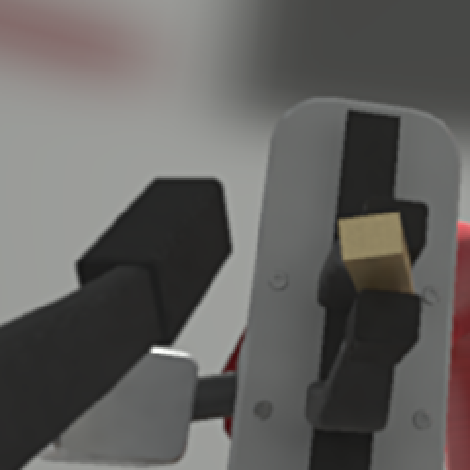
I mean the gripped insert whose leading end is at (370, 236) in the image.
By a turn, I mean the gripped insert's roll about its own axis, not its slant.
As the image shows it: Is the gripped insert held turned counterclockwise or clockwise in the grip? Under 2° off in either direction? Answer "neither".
Counterclockwise
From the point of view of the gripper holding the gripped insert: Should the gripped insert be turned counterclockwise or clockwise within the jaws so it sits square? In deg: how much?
Counterclockwise, 11°
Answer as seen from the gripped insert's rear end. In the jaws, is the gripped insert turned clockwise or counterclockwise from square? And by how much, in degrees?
Clockwise, 11°
